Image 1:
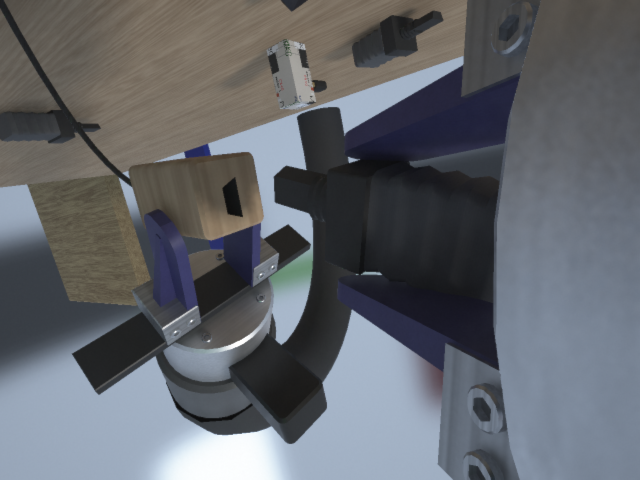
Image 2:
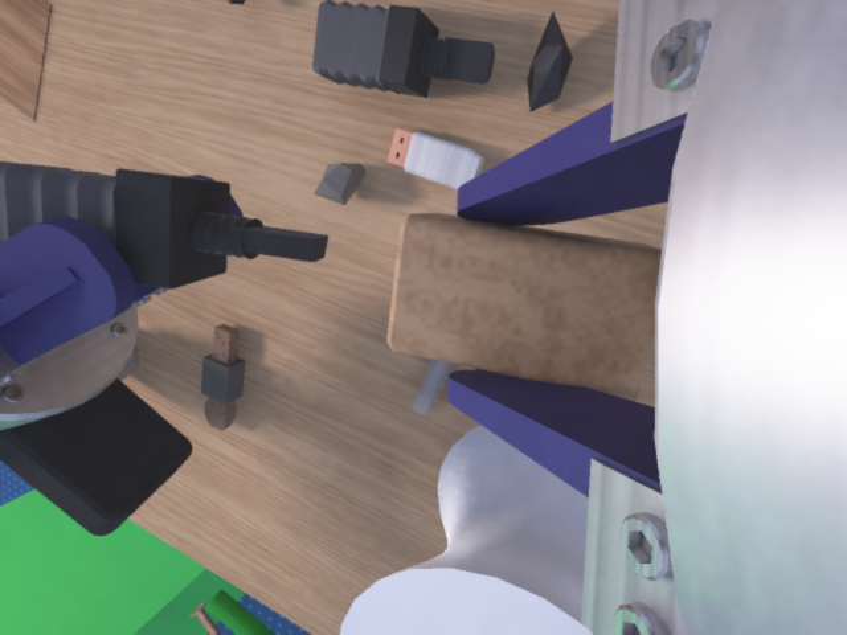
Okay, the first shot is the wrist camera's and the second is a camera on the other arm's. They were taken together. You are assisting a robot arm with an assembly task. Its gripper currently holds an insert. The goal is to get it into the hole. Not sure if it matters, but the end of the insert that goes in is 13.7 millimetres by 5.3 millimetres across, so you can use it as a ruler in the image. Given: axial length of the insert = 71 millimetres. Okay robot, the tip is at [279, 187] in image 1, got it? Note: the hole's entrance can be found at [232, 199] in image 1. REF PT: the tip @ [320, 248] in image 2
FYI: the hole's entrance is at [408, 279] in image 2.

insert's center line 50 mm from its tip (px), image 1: [427, 228]
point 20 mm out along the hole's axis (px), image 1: [269, 200]
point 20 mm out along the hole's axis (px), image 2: [323, 263]
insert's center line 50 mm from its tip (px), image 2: [105, 217]
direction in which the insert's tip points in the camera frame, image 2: [0.99, 0.14, 0.02]
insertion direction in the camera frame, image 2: [0.97, 0.18, -0.19]
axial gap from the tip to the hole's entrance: 22.8 mm
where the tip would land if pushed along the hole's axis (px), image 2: [414, 265]
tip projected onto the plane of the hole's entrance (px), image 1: [236, 187]

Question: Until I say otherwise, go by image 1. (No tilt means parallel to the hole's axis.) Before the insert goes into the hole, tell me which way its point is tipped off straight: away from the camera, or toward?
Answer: Toward

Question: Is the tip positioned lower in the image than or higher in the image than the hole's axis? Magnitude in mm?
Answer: higher, 4.2 mm

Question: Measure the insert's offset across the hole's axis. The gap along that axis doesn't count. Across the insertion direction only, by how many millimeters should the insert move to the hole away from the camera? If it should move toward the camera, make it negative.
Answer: -1.8 mm

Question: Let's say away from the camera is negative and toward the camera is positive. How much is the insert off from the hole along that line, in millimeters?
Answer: -1.8 mm

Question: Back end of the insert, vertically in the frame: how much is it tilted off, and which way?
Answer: 12°, down

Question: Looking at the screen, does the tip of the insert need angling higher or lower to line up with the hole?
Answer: Lower

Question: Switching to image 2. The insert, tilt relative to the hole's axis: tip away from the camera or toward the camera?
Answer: away

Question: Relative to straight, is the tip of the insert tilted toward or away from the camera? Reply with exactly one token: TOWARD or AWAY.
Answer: AWAY
